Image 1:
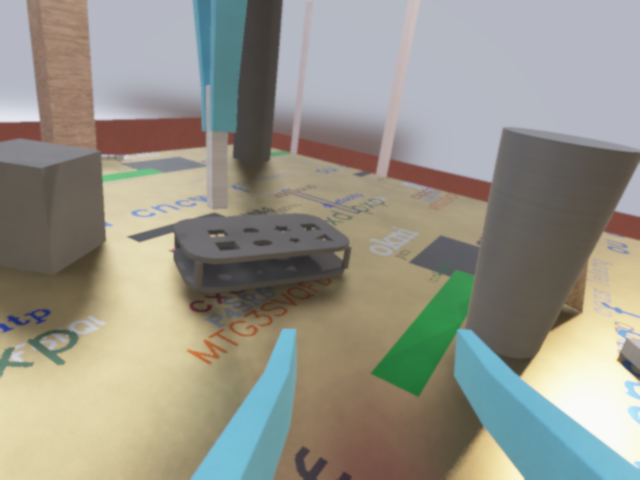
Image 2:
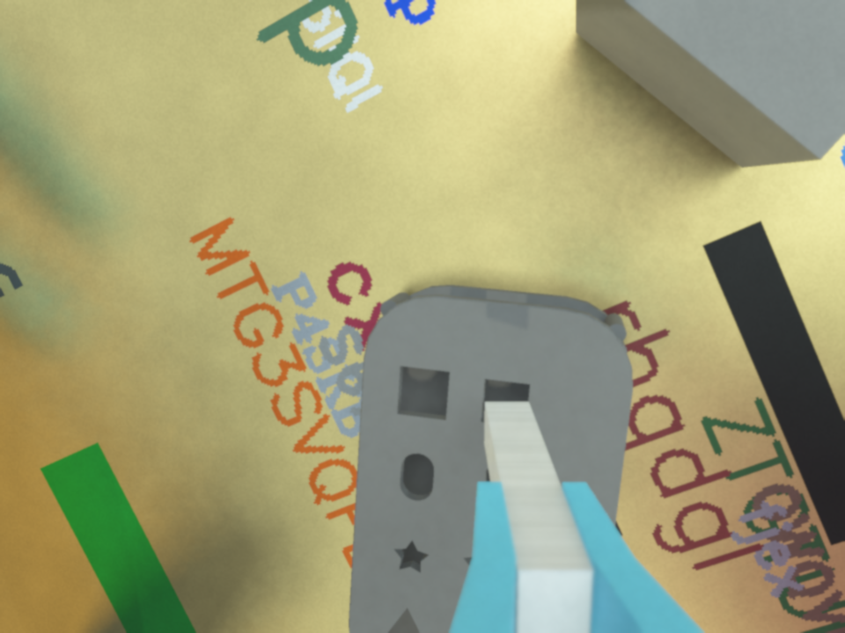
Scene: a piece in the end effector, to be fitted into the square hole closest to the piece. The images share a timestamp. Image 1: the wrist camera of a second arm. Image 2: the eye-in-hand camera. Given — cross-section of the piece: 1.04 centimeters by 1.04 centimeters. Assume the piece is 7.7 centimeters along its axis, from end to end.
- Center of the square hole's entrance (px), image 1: (217, 233)
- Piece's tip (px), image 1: (217, 208)
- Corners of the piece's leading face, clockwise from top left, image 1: (206, 207), (221, 206), (227, 208), (212, 209)
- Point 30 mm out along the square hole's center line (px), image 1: (219, 190)
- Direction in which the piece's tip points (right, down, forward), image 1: [-0.05, 0.97, 0.22]
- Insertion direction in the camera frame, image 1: [-0.13, 0.92, 0.37]
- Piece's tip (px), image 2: (506, 422)
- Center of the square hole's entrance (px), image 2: (505, 403)
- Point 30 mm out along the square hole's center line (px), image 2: (493, 441)
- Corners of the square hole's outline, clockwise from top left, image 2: (484, 378), (530, 384), (525, 427), (480, 422)
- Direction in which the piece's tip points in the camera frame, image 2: [0.01, -0.20, 0.98]
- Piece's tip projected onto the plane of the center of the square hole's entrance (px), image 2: (512, 402)
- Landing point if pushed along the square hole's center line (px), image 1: (216, 232)
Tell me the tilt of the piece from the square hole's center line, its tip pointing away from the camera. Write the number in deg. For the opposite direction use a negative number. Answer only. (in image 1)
-9.8
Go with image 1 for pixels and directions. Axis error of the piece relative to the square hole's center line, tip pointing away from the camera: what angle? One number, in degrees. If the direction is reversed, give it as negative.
-9.8
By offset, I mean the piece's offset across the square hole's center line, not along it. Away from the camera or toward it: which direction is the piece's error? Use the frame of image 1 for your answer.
Away from the camera.
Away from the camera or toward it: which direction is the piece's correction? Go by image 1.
Toward the camera.
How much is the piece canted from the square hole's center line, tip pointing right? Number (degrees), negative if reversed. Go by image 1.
2.5
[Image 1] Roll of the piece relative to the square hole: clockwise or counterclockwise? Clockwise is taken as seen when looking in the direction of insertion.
Counterclockwise
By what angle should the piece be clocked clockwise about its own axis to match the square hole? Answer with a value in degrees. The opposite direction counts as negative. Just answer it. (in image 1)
4.2
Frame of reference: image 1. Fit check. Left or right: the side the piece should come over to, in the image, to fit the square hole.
Right
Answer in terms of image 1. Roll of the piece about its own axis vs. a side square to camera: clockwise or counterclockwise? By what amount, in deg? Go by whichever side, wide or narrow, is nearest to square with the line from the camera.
Unclear from this view: probably between 11.0 degrees counterclockwise and 41.0 degrees counterclockwise. A closer look or another angle would help.
